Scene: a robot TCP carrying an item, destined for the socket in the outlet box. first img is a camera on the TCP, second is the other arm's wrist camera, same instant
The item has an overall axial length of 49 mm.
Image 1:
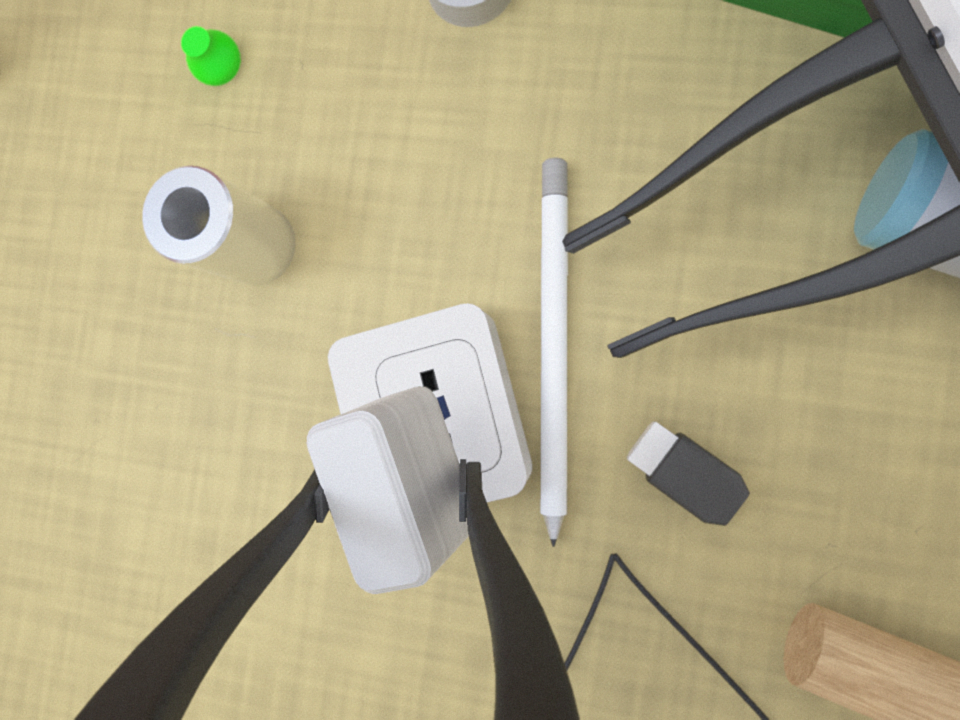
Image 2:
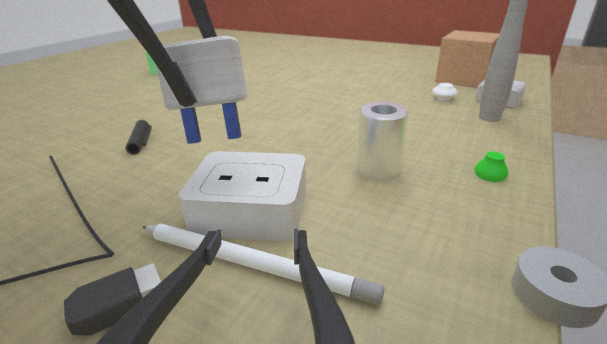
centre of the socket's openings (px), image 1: [437, 413]
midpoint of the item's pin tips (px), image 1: [454, 443]
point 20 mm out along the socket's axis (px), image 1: [422, 416]
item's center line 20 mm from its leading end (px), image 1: [423, 465]
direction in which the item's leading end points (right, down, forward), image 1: [0.36, -0.15, 0.92]
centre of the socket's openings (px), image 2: [243, 178]
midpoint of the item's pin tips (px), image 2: [214, 140]
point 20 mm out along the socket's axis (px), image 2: [239, 147]
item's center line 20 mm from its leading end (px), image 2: [207, 101]
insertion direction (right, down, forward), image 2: [0.03, 0.86, 0.51]
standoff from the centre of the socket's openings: 28 mm
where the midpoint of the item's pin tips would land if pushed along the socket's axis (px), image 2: [222, 186]
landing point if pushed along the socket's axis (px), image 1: [471, 435]

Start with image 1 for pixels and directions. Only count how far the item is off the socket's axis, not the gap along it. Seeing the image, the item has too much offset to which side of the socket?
The right

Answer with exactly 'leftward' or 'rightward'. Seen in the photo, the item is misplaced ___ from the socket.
rightward

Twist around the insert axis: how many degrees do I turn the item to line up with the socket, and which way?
3°, clockwise

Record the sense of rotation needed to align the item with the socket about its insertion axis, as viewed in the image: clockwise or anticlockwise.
clockwise

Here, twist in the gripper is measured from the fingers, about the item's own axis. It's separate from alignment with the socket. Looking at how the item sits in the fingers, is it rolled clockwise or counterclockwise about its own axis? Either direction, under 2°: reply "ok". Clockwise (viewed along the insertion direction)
counterclockwise

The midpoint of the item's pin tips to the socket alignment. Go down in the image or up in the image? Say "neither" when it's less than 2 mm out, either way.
up

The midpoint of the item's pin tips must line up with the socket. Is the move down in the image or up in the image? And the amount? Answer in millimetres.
7 mm up

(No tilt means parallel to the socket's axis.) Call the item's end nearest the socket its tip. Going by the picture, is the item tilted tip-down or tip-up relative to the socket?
tip-up

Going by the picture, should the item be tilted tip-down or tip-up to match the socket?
tip-down

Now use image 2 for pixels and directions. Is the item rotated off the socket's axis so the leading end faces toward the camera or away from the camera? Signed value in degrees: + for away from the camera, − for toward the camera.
-17

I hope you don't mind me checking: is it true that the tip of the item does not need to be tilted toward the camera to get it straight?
Yes
